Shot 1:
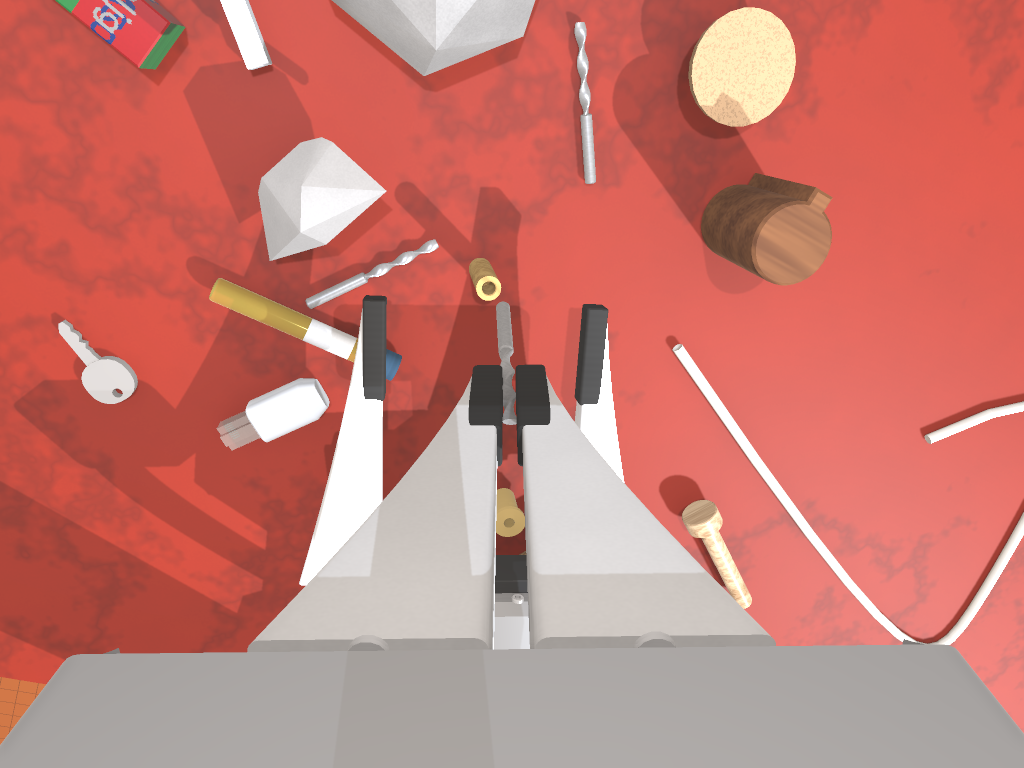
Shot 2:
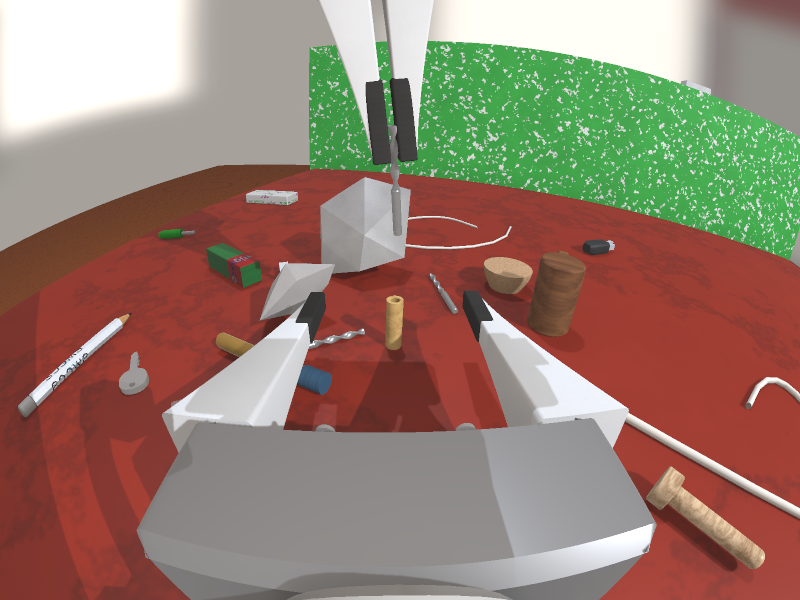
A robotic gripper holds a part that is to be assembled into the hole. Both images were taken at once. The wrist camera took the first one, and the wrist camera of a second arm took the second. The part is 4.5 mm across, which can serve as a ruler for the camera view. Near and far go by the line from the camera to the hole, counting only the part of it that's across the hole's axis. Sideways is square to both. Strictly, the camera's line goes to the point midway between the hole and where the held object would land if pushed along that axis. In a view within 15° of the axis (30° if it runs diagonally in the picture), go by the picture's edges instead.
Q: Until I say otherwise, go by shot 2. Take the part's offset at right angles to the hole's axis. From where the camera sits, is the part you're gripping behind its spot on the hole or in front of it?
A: Behind

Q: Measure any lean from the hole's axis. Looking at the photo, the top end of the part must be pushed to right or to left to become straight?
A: right

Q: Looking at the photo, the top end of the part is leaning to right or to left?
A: left

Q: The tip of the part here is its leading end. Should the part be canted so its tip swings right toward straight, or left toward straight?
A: Left

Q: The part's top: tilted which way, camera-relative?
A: Toward the camera.

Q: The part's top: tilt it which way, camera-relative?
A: Away from the camera.
